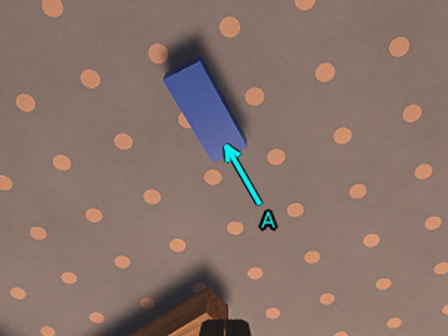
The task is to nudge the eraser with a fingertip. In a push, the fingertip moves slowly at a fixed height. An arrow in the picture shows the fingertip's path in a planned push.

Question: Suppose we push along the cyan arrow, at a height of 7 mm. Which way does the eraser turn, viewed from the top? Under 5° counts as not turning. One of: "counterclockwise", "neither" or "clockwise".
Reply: neither
